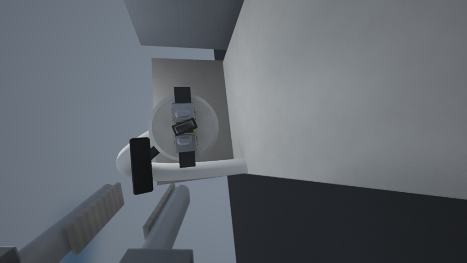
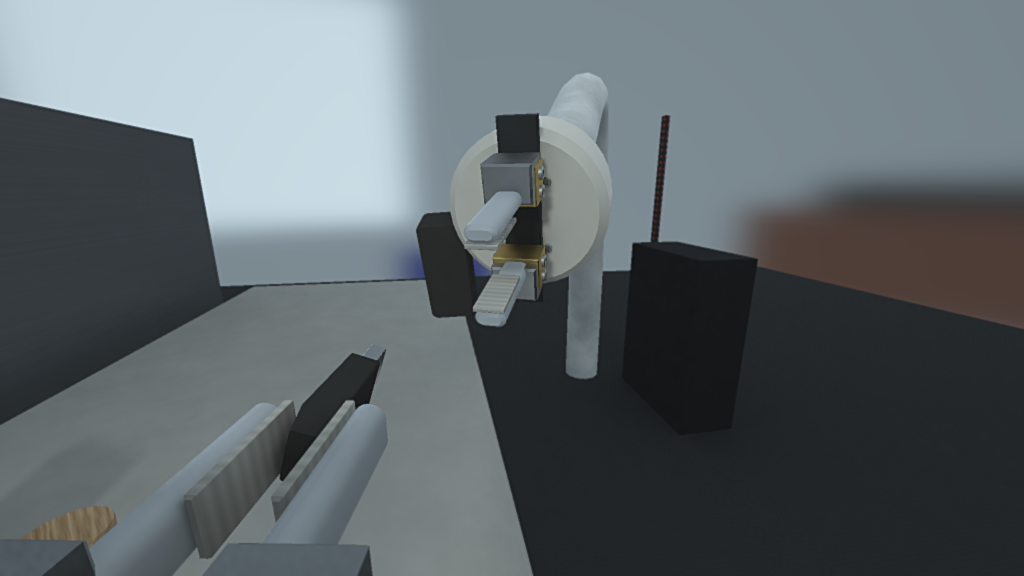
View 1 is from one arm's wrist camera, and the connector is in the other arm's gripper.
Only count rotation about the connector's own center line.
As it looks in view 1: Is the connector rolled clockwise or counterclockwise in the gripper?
counterclockwise
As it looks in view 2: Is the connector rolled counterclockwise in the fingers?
no
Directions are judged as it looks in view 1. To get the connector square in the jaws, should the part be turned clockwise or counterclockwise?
clockwise
